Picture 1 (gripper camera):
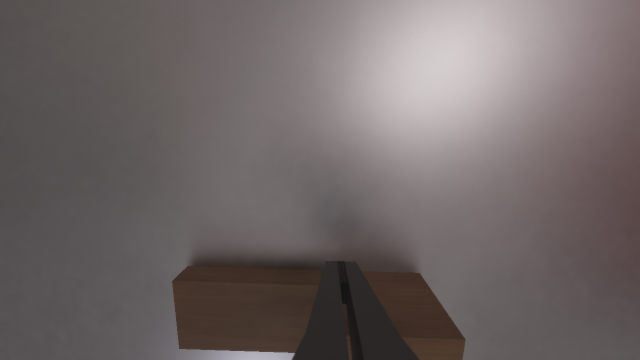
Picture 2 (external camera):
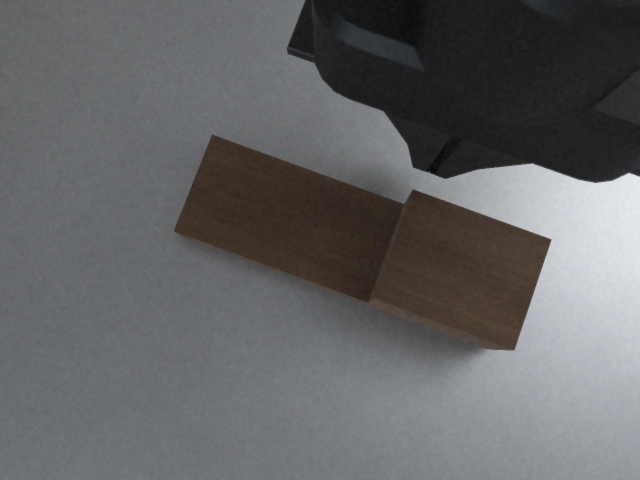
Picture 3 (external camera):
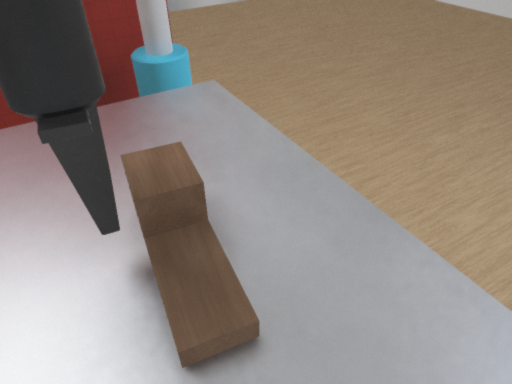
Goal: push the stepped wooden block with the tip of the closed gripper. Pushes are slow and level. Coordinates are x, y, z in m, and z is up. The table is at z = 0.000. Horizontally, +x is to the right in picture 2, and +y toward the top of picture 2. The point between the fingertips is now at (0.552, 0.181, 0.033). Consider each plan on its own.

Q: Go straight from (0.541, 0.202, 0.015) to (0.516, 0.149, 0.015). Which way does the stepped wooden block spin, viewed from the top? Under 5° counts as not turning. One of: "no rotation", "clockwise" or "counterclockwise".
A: counterclockwise

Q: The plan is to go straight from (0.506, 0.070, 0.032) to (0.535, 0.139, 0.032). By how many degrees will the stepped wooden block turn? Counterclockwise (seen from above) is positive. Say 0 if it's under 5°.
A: 0

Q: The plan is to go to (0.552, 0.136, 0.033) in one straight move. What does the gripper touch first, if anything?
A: The stepped wooden block

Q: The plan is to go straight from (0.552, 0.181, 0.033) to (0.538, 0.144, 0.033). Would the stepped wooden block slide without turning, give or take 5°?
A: Yes.

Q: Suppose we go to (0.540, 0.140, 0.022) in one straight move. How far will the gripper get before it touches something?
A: About 0.013 m

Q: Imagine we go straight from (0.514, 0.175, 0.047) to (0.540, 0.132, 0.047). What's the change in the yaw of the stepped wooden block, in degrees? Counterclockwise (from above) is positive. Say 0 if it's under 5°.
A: 0

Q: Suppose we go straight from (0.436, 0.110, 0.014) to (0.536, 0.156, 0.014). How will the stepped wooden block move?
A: It slides, and turns clockwise by about 35° (seen from above).

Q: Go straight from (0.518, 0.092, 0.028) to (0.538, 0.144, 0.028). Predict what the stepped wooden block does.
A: It slides along with almost no turn.

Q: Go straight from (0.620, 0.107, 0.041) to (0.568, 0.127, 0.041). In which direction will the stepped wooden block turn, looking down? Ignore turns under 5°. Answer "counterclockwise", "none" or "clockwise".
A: none

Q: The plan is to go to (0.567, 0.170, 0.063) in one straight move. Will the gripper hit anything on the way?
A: No

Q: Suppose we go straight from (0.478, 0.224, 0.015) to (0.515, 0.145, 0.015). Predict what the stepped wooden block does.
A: It slides, and turns counterclockwise by about 25° (seen from above).

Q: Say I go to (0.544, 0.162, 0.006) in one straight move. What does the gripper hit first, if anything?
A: The stepped wooden block

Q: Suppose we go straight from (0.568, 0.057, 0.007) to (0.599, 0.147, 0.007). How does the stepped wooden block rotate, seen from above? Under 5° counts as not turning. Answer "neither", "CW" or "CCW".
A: CCW
